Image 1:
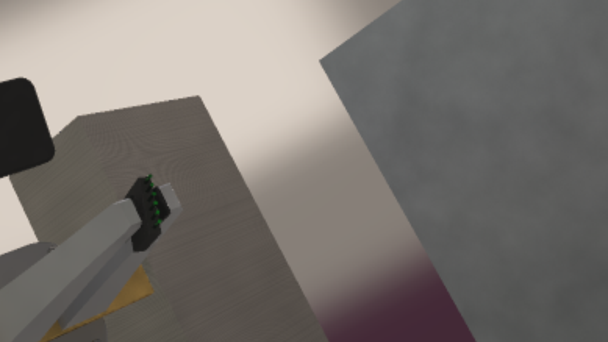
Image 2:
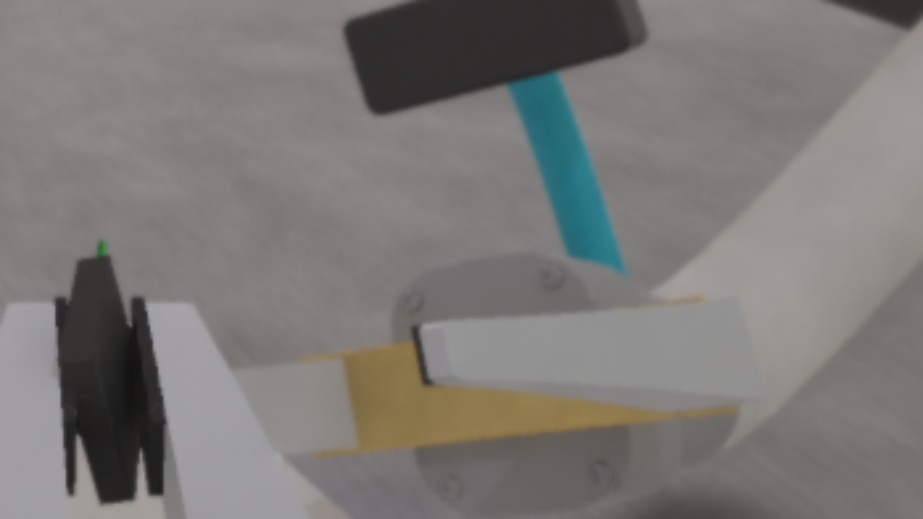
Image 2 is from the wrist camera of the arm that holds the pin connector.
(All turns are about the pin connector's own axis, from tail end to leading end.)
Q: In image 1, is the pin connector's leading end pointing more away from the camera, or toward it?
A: Toward
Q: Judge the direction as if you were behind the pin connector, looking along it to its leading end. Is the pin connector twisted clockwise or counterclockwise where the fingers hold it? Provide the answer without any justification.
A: Counterclockwise
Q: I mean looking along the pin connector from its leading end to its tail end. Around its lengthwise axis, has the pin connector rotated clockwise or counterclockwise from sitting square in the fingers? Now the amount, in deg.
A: Clockwise, 15°
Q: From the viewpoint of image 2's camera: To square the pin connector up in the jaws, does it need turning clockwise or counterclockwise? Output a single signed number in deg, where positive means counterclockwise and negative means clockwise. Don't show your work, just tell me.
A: -15
